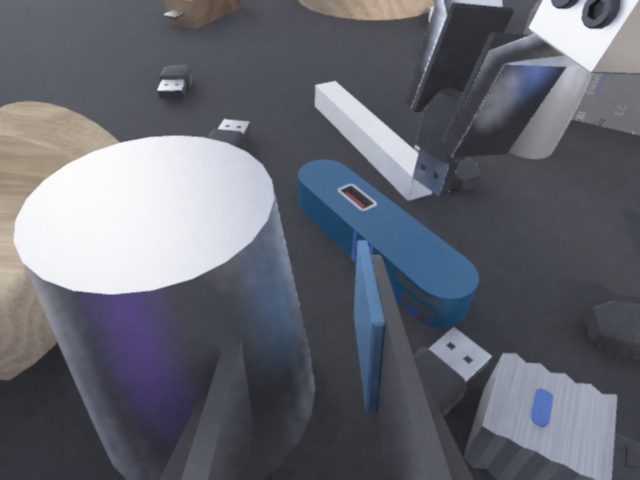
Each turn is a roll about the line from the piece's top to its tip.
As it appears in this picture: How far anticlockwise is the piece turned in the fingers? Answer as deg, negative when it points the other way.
15
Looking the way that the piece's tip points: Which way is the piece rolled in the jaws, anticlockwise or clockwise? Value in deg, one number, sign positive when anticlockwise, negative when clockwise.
15
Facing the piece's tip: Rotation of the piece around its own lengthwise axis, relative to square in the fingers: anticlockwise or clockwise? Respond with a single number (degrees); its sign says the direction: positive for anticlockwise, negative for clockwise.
-15
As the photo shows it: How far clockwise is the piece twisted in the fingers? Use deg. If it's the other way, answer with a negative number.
-15
